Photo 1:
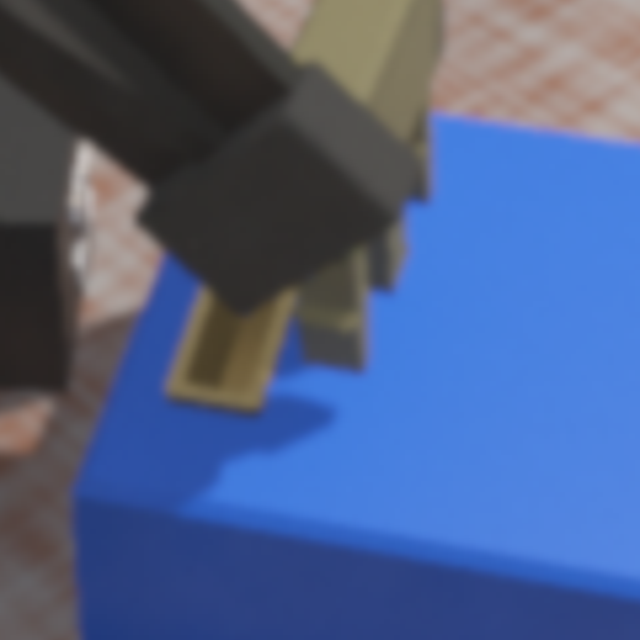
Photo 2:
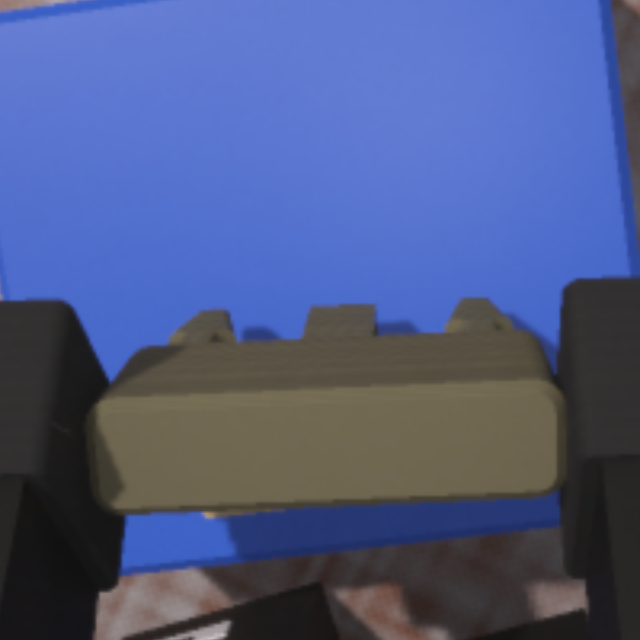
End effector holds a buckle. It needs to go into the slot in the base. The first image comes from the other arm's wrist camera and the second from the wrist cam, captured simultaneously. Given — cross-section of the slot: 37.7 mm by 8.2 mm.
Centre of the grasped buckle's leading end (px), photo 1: (371, 272)
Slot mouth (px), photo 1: (250, 282)
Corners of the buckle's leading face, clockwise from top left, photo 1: (378, 178), (436, 187), (364, 376), (301, 365)
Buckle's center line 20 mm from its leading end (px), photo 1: (362, 150)
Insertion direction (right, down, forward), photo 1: [0.00, 0.80, 0.60]
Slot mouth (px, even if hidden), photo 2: (364, 452)
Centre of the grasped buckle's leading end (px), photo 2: (345, 336)
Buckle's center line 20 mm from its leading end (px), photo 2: (337, 384)
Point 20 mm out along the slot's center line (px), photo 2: (350, 500)
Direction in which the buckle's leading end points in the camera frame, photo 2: [0.01, -0.21, 0.98]
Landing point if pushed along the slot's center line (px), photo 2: (348, 328)
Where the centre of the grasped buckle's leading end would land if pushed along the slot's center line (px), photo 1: (370, 303)

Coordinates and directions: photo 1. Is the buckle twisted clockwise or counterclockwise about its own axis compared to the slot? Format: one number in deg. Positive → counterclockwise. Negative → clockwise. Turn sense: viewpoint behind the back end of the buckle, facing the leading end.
-5

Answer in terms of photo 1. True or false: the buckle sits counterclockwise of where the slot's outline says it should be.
False.

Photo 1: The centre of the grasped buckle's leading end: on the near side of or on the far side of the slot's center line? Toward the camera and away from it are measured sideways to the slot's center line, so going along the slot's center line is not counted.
Near side

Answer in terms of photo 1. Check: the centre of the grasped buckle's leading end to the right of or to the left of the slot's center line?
Right

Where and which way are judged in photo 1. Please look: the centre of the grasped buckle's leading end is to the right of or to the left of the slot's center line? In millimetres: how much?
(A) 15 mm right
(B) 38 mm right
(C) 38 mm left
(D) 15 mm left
A

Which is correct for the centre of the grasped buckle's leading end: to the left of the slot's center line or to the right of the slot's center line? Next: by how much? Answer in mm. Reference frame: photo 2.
2 mm left

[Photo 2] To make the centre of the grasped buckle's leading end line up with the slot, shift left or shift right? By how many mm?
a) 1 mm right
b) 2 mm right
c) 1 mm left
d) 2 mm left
b

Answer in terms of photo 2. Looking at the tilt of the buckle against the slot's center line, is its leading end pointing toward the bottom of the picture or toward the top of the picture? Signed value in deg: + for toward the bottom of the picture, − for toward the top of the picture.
-4

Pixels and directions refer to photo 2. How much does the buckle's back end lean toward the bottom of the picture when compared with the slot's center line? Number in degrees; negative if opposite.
4
